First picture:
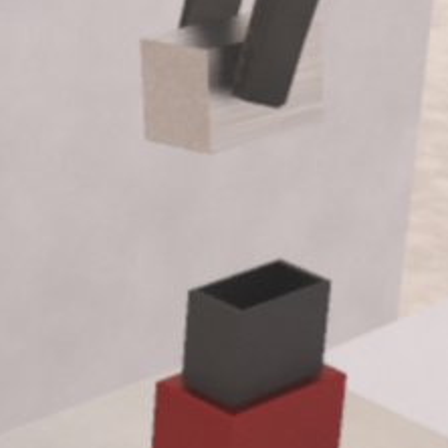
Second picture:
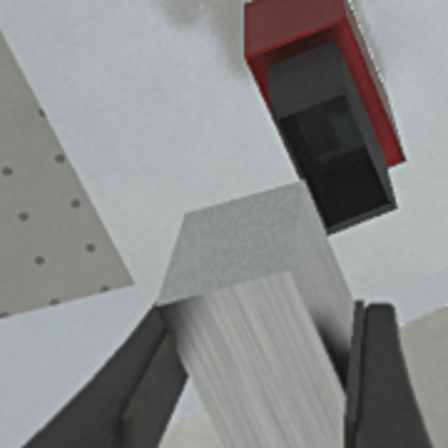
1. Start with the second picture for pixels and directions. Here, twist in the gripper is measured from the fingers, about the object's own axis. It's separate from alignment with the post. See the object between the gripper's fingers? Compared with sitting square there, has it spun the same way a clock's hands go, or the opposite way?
It has spun the opposite way to a clock's hands, by 19°.
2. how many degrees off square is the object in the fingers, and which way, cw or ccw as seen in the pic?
19° ccw
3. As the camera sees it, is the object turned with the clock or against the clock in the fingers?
against
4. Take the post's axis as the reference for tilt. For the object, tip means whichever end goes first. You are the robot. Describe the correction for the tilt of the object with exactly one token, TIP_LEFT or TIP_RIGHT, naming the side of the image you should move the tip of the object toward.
TIP_LEFT
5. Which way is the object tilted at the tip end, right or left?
Right
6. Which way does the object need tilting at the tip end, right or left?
Left
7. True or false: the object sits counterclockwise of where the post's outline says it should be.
False.
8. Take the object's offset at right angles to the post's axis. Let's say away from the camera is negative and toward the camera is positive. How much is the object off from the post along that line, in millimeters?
-2.4 mm
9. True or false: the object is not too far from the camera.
False
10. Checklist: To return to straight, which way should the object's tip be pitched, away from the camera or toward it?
The tip should be pitched 3° away from the camera.
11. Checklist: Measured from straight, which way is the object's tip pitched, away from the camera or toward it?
The tip is pitched 3° toward the camera.
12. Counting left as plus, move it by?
-11.1 mm
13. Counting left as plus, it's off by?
11.1 mm
